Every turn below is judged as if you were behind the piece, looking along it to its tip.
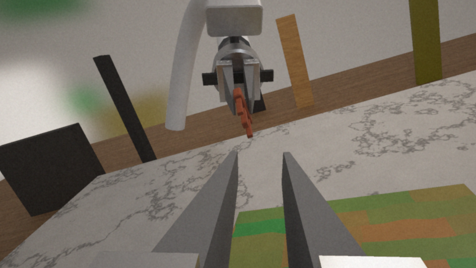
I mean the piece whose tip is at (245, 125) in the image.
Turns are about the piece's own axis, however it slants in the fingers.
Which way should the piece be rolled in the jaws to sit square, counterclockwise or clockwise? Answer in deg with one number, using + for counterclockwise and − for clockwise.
17

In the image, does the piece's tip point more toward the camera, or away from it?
toward

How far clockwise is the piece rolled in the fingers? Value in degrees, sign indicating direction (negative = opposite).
17
